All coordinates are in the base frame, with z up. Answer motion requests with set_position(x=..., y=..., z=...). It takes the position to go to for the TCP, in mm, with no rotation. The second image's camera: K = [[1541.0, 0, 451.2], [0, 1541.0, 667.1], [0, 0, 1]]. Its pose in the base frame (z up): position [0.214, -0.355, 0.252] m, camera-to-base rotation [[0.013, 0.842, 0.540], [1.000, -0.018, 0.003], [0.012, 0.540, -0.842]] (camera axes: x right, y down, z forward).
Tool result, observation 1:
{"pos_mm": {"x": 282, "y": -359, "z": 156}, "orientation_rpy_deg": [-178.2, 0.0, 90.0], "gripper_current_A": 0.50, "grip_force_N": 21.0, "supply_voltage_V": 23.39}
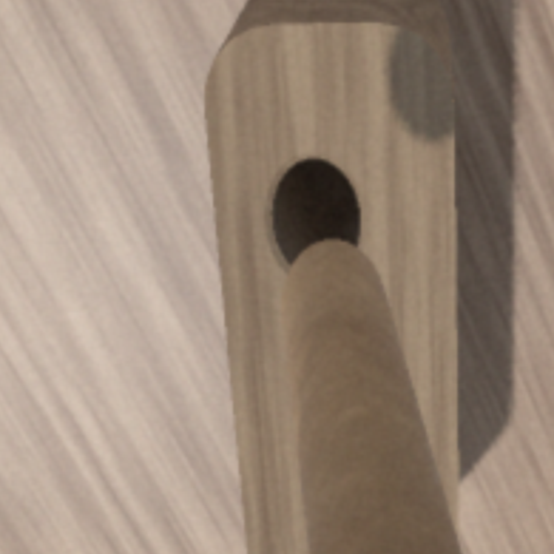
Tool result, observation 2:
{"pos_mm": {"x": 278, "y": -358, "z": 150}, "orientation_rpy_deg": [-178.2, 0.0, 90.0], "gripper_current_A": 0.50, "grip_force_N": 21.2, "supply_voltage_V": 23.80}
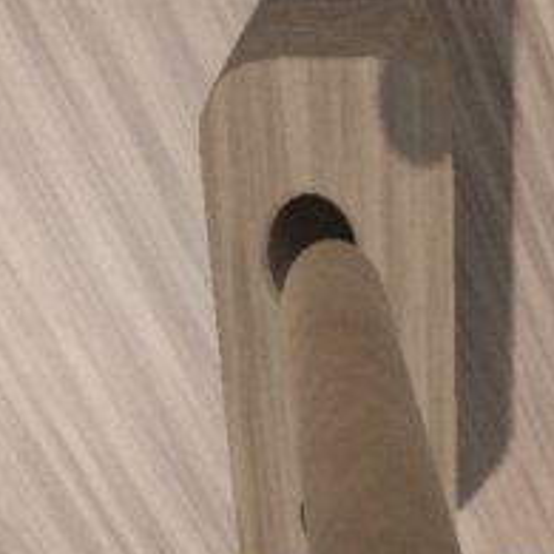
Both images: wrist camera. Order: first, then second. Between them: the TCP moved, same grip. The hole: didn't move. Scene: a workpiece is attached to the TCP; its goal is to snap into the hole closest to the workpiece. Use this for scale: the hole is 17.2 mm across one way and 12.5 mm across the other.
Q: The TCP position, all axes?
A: {"x": 278, "y": -358, "z": 150}
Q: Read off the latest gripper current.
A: 0.50 A
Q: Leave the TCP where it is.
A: set_position(x=278, y=-358, z=150)
